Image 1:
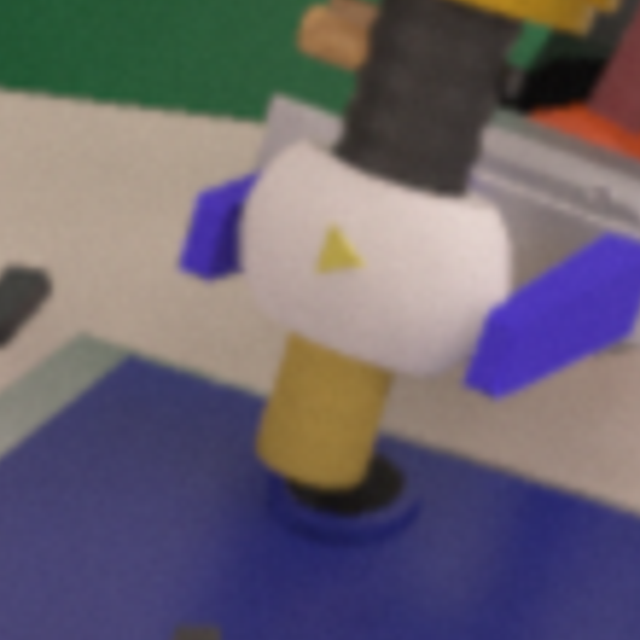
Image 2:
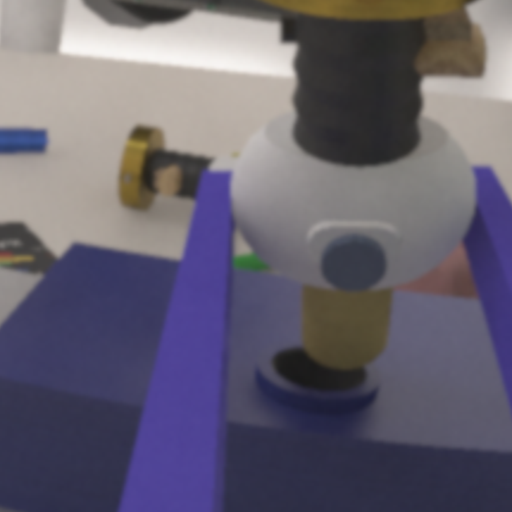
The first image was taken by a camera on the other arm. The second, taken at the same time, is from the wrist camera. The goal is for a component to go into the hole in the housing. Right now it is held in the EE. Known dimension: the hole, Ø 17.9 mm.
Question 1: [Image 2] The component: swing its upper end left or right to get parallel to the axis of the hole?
Right

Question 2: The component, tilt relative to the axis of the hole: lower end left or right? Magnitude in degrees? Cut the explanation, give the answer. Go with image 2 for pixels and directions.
Right, 5°

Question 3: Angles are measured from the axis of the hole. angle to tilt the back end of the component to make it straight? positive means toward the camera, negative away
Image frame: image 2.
-20°

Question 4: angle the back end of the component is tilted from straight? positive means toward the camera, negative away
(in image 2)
+20°

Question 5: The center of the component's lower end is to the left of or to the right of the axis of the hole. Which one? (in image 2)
Right

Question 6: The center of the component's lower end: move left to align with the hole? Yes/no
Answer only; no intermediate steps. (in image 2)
Yes

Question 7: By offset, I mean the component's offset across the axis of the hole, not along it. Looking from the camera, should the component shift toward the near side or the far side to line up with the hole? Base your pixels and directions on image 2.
Near side

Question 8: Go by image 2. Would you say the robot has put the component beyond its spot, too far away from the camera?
Yes
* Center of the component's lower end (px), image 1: (308,462)
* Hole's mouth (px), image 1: (345,480)
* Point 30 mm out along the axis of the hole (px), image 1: (351,318)
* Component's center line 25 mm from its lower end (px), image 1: (354,316)
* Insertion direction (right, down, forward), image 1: [-0.07, 0.85, 0.52]
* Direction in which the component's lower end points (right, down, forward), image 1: [-0.31, 0.91, 0.26]
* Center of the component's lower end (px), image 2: (344,339)
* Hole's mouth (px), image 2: (319,367)
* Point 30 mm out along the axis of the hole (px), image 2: (344,226)
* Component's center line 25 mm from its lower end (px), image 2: (350,242)
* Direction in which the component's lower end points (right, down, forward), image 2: [0.02, 0.89, 0.45]
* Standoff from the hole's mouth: 4.9 mm
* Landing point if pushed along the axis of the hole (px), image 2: (340,360)
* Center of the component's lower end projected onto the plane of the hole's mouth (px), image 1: (307,487)
